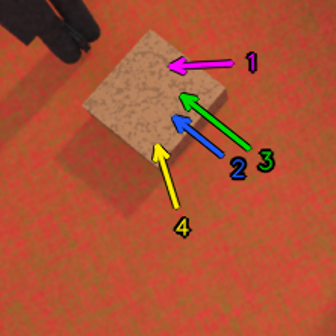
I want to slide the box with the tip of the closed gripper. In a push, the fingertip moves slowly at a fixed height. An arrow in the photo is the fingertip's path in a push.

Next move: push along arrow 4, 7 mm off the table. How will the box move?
It slides, and turns clockwise by about 10° (seen from above).
